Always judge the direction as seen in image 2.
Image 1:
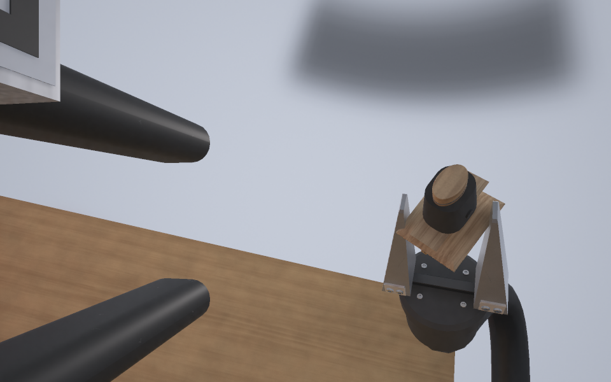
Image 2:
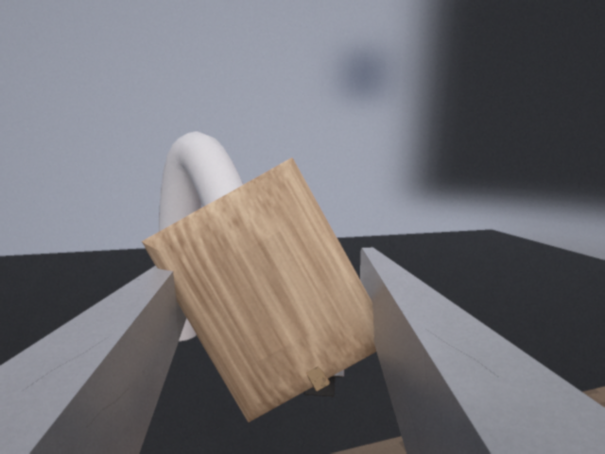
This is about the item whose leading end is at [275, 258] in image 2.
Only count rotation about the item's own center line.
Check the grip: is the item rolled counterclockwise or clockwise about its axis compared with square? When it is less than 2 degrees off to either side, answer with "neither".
counterclockwise
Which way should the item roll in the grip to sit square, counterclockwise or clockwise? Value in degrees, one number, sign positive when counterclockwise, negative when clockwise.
-28
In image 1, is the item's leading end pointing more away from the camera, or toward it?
toward
